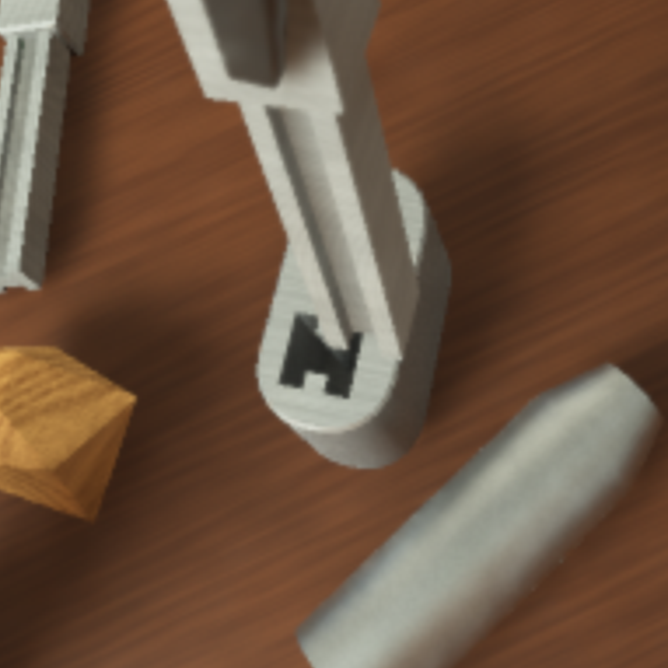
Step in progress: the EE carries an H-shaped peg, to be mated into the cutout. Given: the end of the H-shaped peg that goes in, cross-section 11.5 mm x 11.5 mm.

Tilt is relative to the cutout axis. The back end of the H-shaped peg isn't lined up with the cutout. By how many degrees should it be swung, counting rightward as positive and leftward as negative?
-3°

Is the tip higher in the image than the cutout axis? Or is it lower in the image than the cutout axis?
lower

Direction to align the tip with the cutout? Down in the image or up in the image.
up

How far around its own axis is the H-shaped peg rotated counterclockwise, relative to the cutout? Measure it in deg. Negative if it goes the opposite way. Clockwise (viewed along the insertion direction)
0

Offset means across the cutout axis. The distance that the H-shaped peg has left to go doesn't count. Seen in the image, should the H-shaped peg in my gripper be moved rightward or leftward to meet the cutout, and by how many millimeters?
Leftward, 14.5 mm

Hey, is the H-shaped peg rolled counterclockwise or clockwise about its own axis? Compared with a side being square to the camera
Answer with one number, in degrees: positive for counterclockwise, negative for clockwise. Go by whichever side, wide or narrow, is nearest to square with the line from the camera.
-29

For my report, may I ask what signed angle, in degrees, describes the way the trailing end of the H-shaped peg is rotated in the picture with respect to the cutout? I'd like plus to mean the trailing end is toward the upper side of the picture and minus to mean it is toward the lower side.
+10°

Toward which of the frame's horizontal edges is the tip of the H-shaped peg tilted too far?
Toward the bottom edge
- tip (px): (374, 318)
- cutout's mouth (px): (321, 354)
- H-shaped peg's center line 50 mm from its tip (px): (314, 115)
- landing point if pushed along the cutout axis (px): (404, 366)
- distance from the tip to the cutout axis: 14.9 mm
